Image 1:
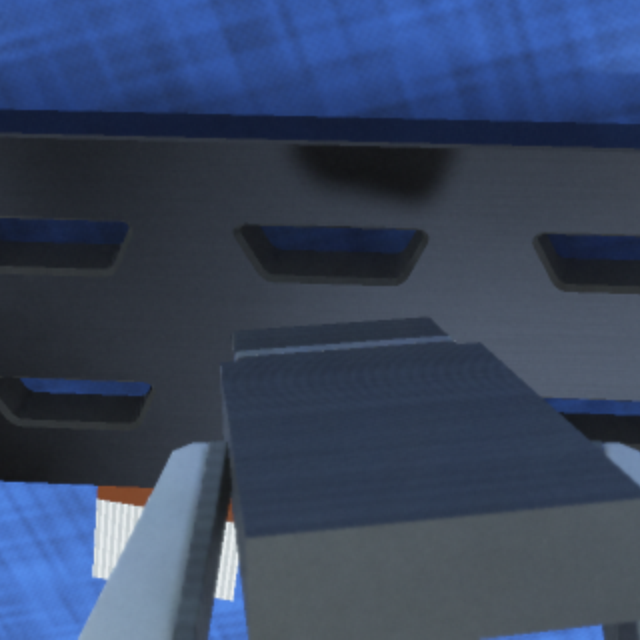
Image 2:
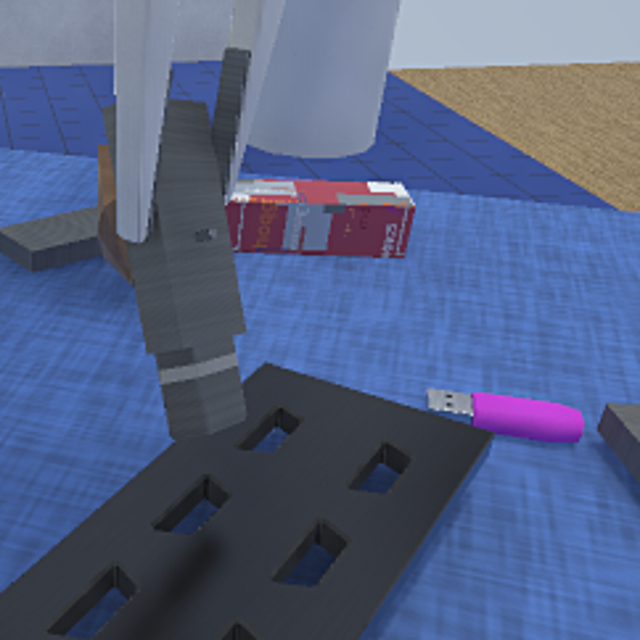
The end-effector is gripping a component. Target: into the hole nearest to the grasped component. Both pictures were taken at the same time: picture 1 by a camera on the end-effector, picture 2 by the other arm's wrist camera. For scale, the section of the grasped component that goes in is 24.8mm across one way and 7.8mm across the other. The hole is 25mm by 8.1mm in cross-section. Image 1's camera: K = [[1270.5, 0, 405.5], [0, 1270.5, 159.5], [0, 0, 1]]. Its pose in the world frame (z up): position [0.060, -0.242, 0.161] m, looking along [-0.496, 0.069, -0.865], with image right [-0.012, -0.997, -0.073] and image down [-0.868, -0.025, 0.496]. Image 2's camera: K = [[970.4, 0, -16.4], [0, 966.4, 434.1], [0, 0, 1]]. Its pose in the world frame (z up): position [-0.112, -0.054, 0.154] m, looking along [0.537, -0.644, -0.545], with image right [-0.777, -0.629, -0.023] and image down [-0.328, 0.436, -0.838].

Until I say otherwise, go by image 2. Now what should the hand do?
Tilt the component's rear end 17° to the right and 25° nearer to the camera, pivoting on its tip. Shift the component 1.8 mm to the left and 2.1 mm nearer to the camera. Then slide it straight in.
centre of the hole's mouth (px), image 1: [331, 255]
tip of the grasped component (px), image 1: [333, 353]
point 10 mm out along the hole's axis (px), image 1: [321, 299]
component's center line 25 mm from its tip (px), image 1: [362, 406]
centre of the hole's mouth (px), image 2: [195, 506]
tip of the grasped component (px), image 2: [213, 427]
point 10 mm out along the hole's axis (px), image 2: [200, 470]
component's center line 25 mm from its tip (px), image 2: [193, 315]
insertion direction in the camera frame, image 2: [0.02, 0.84, 0.54]
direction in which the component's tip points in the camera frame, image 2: [0.20, 0.98, 0.09]
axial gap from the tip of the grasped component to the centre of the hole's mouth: 20.2 mm
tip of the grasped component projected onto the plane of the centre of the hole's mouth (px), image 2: [204, 501]
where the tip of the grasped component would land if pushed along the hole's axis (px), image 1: [351, 260]
